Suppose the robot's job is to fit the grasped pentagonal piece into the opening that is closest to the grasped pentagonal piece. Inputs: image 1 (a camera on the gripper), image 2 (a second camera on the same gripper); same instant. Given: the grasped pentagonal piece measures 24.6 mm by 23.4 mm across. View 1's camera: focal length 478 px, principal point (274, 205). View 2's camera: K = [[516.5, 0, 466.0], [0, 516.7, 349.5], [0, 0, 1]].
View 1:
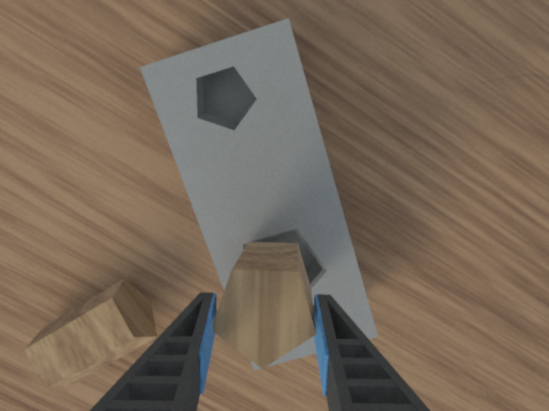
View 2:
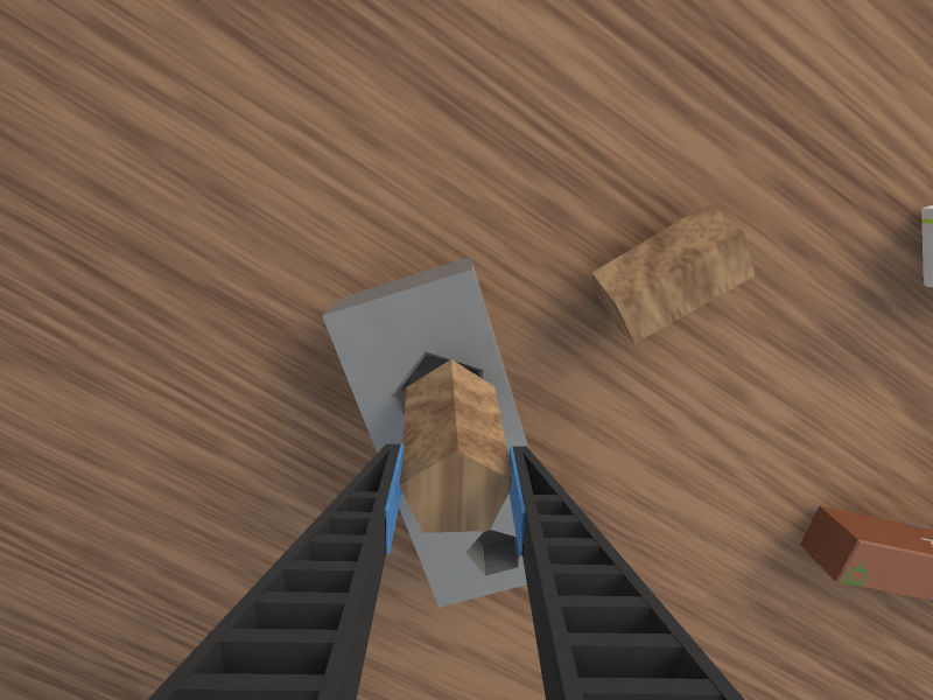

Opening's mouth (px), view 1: (280, 269)
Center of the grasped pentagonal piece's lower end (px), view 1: (272, 275)
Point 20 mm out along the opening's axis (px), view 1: (282, 300)
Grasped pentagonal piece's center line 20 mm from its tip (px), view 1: (268, 293)
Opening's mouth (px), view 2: (441, 398)
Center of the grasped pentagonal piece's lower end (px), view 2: (450, 399)
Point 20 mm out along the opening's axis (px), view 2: (438, 428)
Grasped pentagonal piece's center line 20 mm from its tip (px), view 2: (453, 444)
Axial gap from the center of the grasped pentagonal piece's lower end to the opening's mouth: 3 mm
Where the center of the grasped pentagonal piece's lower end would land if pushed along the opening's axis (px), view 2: (450, 395)
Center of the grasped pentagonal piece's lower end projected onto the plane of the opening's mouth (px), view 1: (272, 272)

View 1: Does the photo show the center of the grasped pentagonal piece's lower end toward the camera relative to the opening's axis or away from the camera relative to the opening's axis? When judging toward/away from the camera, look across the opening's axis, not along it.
Away

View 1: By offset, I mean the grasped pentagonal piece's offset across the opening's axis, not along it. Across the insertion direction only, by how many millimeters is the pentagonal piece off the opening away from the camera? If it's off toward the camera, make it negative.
+1 mm

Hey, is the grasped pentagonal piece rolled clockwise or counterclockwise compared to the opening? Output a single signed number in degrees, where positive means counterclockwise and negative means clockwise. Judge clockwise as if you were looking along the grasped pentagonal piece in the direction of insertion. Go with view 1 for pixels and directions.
-19

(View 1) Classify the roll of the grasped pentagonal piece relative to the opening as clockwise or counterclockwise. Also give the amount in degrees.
19° clockwise

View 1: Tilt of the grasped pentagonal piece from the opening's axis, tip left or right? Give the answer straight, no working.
Right

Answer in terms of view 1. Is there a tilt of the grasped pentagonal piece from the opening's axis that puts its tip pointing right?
Yes

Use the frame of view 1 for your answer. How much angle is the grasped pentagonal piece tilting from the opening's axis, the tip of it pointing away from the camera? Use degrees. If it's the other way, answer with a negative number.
12

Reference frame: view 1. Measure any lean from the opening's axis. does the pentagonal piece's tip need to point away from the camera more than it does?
no

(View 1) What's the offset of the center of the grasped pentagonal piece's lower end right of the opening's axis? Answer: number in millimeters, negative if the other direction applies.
-3
